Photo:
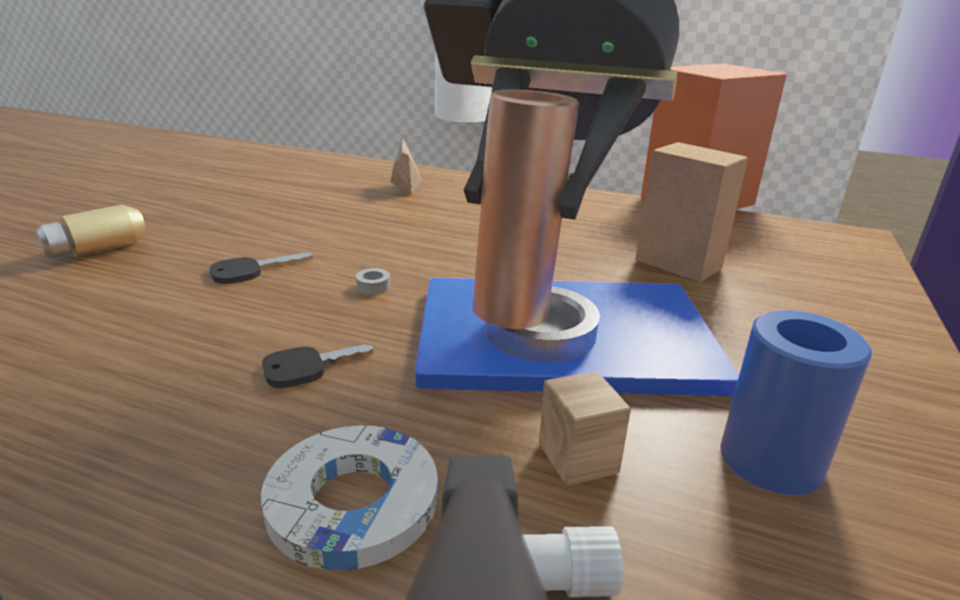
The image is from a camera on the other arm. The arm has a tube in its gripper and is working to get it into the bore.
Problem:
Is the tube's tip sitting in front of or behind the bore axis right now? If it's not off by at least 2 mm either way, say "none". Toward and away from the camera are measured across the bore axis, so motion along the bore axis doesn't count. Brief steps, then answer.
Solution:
Bottom at (509, 310), bore at (542, 310)
Gap along the axis ≈ 2.5 mm
Pushed straight in, it lands at (509, 315)
Its miss has a component of 7.7 px toward the viewer
Scale that way ≈ 1.08 px/mm
Offset = 7.7 / 1.08 = 7.1 mm
Answer: In front

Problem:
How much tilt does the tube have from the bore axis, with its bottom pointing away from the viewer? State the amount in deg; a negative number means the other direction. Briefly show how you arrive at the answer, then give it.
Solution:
If it were straight, the tube would be seen about 61° from end-on
It's seen about 64° from end-on
Its upper end leans 64 - 61 = 3° away from the viewer, so its bottom points toward the viewer
Answer: -3

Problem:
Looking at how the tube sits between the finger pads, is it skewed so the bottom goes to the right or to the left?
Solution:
Left
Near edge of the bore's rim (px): (542, 329)
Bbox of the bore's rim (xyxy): [504, 292, 581, 329]
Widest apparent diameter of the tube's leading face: 76 px
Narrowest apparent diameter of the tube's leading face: 34 px
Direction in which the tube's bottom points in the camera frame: [-0.09, 0.90, 0.43]
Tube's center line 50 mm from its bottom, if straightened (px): (516, 201)
